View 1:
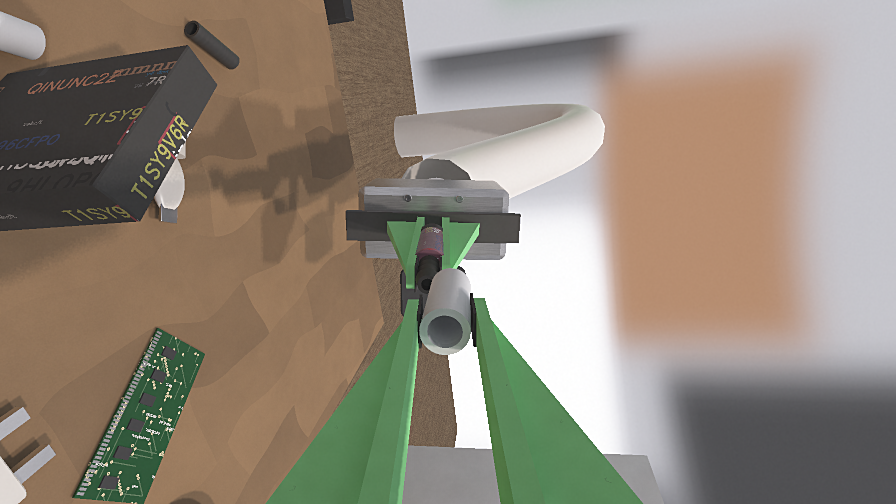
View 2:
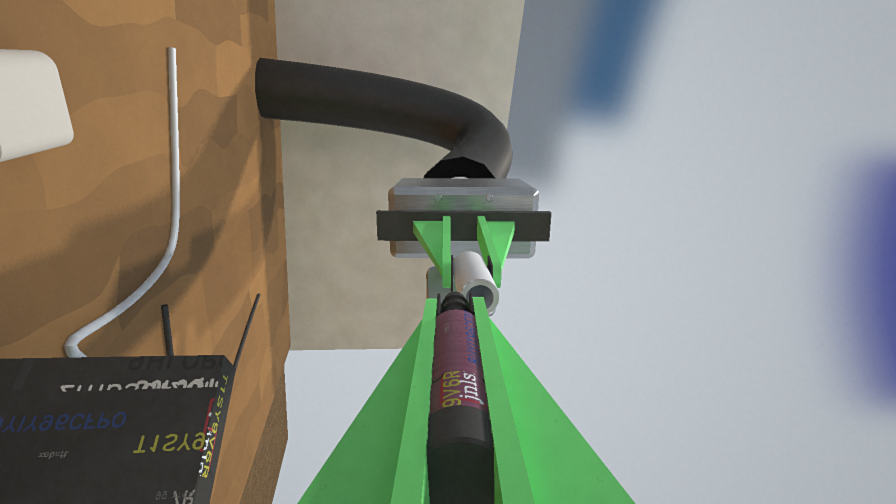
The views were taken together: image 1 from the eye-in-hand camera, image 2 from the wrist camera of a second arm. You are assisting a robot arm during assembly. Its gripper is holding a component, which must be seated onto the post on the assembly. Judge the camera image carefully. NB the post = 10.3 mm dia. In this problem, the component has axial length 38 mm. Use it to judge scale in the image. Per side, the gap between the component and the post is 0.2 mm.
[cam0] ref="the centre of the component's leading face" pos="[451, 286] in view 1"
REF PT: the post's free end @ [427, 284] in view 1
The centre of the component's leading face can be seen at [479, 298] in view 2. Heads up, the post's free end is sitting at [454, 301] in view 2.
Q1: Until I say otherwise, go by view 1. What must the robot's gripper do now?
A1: Tilt the component's tail end 4° right, pivoting on its leading end. Move the component 0.0094 m left and 0.0022 m farther from the camera. Then guide it straight on.
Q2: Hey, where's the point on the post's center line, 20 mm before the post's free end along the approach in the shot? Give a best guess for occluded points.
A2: [425, 304]
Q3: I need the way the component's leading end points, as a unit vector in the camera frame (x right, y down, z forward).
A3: [0.06, -0.28, 0.96]
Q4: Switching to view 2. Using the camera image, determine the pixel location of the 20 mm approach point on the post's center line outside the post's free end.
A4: [454, 282]
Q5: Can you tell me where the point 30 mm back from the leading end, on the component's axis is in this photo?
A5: [470, 272]
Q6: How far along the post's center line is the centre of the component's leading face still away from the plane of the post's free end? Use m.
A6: 0.0075 m
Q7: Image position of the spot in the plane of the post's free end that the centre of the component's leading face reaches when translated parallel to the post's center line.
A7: [481, 306]
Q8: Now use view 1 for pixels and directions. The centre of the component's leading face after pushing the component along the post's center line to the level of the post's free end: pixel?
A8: [450, 280]
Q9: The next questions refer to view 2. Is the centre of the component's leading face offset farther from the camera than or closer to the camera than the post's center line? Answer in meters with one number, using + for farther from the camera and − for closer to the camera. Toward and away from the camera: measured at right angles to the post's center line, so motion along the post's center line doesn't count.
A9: 0.0028
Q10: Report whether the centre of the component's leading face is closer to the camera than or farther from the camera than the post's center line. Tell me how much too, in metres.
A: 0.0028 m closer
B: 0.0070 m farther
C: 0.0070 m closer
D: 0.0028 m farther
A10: D
